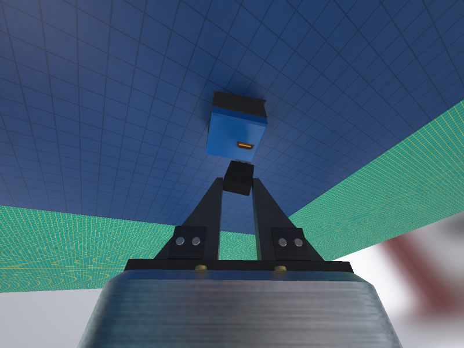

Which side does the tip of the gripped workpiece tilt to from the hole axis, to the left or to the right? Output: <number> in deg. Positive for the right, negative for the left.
+7
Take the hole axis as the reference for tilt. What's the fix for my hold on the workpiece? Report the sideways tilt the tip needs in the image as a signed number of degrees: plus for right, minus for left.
-7°
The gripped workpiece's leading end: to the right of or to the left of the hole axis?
left
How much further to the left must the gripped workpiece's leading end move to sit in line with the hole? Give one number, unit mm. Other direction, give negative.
-3
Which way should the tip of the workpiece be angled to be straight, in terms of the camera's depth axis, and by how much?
Toward the camera, 19°
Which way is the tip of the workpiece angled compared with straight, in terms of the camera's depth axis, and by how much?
Away from the camera, 19°
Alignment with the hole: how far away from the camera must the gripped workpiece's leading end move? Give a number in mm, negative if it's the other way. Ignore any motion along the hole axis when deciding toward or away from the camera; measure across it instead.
-8
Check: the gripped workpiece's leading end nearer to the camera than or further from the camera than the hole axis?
further
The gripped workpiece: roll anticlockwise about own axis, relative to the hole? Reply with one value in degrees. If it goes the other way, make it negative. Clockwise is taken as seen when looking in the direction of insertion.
+6
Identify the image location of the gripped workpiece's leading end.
(243,162)
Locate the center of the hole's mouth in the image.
(245,146)
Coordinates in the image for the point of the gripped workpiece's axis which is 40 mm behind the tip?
(236,185)
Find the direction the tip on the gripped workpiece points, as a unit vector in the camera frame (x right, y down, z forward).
[0.16, -0.46, 0.87]
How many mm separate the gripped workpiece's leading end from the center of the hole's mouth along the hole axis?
13 mm
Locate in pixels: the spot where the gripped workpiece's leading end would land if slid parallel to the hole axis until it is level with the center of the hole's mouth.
(242,153)
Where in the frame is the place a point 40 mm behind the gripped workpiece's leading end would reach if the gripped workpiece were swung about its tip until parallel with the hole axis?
(245,199)
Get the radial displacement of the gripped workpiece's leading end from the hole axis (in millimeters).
9 mm
